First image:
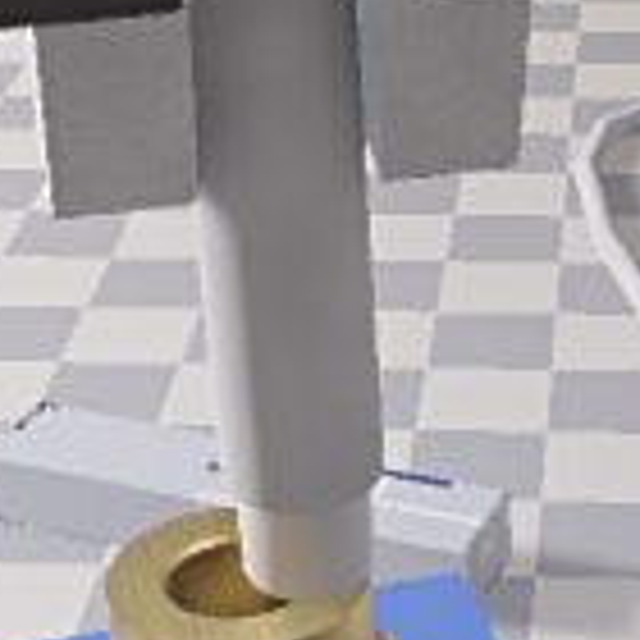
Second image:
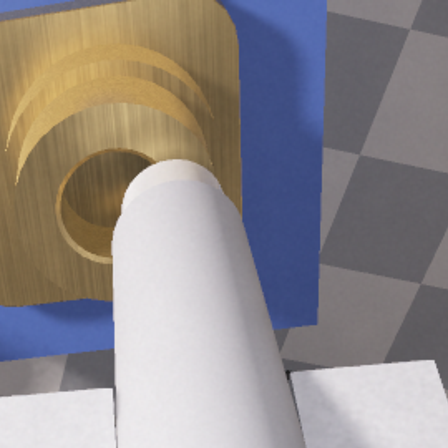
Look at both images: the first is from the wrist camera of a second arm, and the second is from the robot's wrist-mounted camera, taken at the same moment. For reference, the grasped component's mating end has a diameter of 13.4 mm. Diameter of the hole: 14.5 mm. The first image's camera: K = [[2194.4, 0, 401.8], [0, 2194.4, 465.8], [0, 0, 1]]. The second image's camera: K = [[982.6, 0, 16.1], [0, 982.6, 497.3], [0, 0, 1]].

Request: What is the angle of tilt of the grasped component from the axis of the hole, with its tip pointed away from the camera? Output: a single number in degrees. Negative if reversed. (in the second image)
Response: -1
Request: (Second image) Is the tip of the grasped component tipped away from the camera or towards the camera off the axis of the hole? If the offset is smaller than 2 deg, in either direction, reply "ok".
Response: ok
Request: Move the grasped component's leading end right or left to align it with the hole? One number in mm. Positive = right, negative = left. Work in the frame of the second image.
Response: -7.3
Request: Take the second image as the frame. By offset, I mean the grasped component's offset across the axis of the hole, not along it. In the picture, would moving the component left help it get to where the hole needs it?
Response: Yes
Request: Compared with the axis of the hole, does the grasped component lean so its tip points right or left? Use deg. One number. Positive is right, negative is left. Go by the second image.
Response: 1
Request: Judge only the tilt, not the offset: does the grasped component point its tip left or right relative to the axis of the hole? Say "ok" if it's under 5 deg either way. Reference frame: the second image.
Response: ok
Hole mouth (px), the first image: (237, 574)
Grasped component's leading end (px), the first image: (311, 565)
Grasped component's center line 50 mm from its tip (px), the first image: (271, 97)
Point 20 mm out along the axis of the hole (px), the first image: (223, 399)
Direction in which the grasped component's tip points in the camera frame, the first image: [0.05, 0.85, 0.52]
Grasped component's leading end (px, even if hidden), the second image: (172, 208)
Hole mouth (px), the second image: (115, 208)
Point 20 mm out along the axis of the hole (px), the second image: (120, 274)
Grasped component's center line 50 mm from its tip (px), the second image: (204, 423)
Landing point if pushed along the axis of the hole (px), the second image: (172, 207)
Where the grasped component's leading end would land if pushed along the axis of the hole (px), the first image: (311, 567)
